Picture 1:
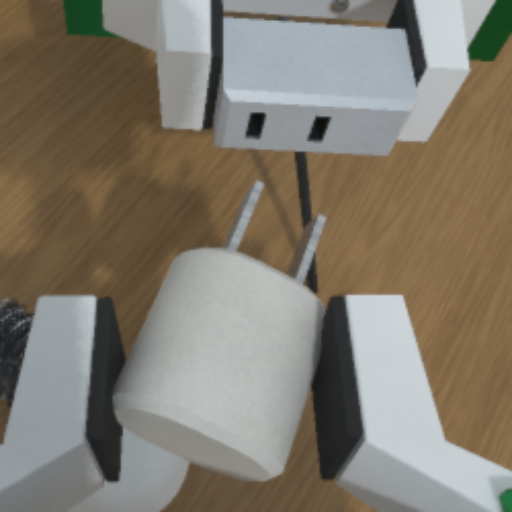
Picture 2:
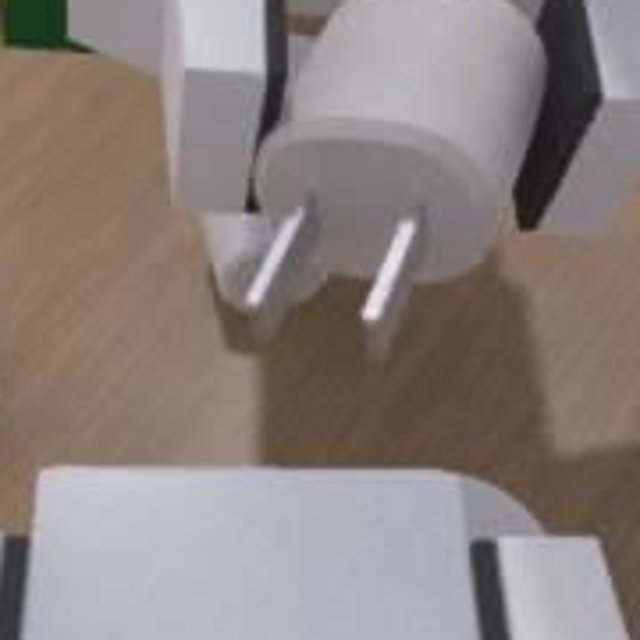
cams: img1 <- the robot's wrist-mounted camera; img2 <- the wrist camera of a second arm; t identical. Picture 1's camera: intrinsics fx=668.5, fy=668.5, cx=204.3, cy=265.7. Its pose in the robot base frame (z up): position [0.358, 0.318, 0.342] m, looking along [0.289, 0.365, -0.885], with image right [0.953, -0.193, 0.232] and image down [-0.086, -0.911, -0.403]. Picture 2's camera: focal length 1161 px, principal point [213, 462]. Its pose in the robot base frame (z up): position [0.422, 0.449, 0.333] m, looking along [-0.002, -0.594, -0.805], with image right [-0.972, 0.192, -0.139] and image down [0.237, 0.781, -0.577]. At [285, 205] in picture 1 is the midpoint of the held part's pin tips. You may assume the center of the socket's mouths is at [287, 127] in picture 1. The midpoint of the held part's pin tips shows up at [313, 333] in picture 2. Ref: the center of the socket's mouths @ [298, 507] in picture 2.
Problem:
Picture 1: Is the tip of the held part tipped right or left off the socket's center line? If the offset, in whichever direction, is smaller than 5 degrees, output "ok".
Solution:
right

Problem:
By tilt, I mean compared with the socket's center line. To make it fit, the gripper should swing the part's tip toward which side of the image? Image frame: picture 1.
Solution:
Left

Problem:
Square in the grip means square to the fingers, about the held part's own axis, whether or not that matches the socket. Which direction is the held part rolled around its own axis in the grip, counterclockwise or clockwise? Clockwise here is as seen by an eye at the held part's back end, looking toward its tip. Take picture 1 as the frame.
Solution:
clockwise

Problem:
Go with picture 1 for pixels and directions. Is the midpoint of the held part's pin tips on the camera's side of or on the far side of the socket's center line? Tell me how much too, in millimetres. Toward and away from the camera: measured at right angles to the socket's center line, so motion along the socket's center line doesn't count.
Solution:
2.8 mm to the camera's side

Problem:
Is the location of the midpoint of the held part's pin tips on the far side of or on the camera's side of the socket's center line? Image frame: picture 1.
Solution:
camera's side

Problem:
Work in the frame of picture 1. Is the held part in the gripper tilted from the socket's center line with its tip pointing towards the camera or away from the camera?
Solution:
away

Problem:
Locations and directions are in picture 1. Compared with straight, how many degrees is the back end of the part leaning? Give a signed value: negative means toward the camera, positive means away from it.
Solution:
-5°

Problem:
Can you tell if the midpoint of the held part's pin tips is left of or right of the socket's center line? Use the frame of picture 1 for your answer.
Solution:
left

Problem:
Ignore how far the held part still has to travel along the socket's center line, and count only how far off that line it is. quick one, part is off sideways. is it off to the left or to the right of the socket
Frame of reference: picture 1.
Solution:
to the left

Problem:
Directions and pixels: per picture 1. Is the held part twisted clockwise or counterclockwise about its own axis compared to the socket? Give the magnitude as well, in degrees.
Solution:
14 degrees clockwise
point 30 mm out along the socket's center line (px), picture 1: [297, 262]
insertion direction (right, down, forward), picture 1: [0.00, -0.89, 0.45]
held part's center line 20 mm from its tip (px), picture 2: [370, 204]
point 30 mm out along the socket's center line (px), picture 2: [289, 273]
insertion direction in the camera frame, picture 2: [-0.01, 0.84, -0.55]
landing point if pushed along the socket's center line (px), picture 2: [321, 494]
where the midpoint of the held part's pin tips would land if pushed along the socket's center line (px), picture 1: [279, 119]
